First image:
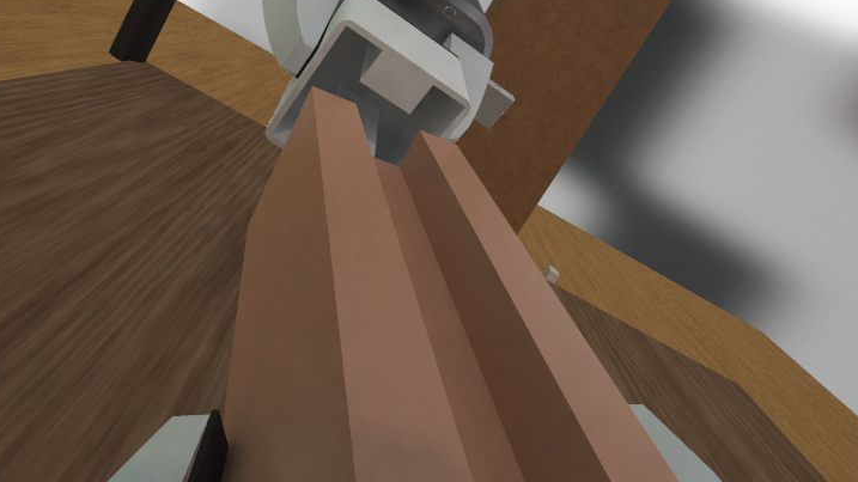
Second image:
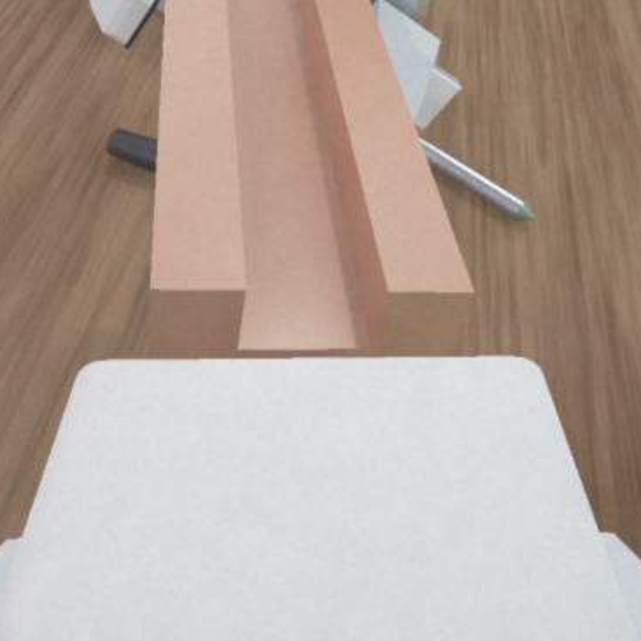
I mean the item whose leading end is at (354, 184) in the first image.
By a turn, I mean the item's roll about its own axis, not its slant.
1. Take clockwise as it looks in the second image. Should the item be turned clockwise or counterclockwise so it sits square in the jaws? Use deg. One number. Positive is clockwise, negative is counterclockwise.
28
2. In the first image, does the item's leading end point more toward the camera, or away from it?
away
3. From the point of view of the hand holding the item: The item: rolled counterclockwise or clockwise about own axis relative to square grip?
clockwise
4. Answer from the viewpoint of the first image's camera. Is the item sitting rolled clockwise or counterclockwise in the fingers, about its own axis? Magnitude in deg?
clockwise, 28 degrees
